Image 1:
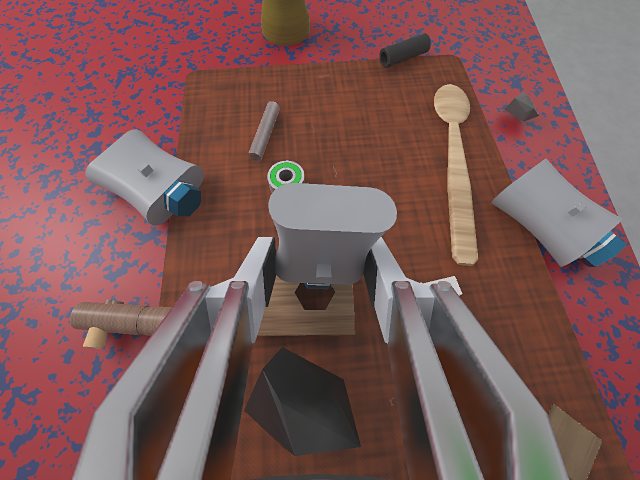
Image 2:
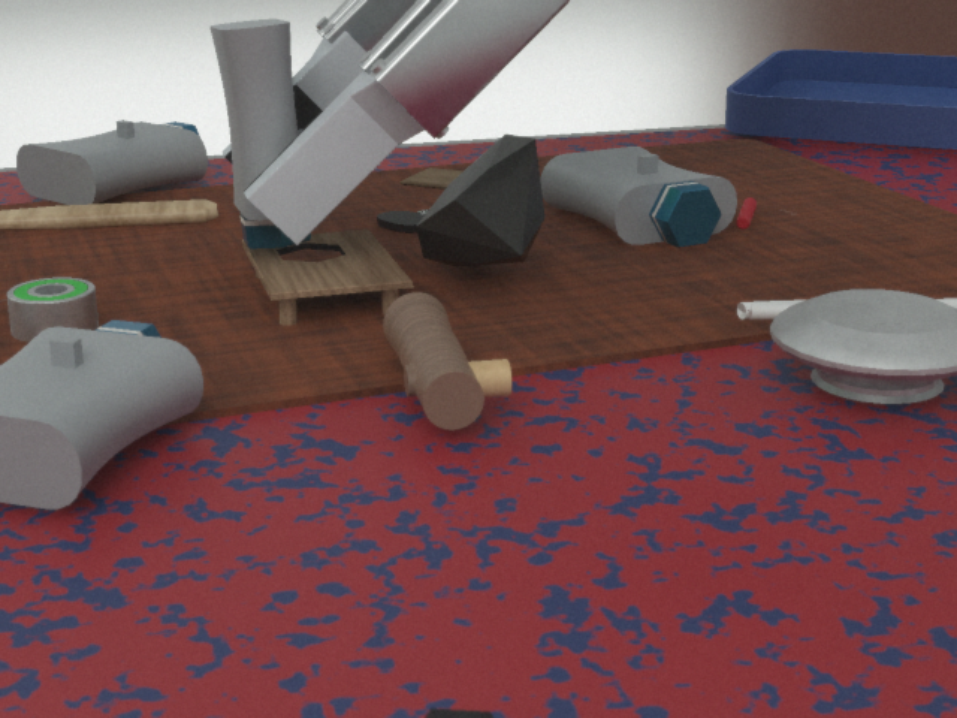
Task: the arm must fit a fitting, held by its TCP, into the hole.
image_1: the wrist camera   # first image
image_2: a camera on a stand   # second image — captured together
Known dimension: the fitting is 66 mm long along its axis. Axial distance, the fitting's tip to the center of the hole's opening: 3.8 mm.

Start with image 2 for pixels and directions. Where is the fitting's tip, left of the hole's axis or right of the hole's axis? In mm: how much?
Left, 10 mm
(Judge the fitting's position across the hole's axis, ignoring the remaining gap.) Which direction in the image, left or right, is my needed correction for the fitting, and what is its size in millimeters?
Right, 10 mm
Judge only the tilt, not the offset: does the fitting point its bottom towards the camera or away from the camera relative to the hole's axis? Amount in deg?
Towards, 5°
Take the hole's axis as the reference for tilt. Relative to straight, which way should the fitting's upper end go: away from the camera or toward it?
Its upper end should go toward the camera.
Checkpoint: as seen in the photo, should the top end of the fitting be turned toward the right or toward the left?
right
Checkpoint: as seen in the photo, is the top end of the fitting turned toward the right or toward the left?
left
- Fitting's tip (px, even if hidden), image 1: x=317, y=272
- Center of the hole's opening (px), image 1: x=314, y=292
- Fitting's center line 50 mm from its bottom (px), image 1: x=328, y=228
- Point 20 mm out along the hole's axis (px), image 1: x=314, y=281
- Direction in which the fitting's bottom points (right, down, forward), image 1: [-0.10, 0.47, 0.88]
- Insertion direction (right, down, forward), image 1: [0.00, 0.41, 0.91]
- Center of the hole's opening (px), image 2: x=311, y=252
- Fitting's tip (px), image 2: x=277, y=241
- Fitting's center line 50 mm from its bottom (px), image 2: x=255, y=77
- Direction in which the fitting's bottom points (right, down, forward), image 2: [0.10, 0.96, 0.26]
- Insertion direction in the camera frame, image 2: [0.01, 0.94, 0.34]
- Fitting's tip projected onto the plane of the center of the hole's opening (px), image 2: x=278, y=253
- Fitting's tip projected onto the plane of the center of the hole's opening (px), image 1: x=317, y=275
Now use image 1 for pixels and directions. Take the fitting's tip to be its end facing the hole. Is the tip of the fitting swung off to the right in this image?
No.
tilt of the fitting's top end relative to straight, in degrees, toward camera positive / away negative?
-4°
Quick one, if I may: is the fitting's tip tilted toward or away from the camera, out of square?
Toward
